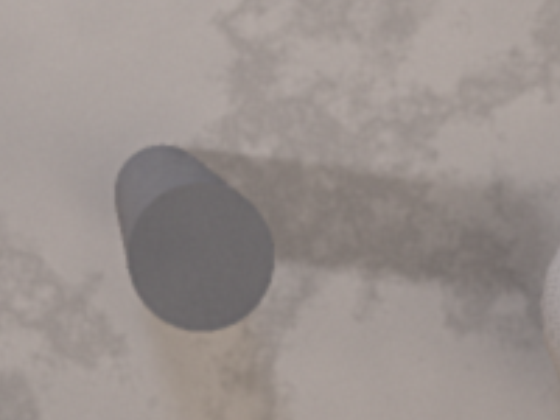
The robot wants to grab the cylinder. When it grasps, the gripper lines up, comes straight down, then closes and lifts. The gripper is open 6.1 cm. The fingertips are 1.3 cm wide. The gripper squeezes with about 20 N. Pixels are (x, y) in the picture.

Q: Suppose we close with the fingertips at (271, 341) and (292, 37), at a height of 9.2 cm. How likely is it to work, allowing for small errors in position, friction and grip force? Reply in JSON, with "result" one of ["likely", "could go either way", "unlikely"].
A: {"result": "unlikely"}
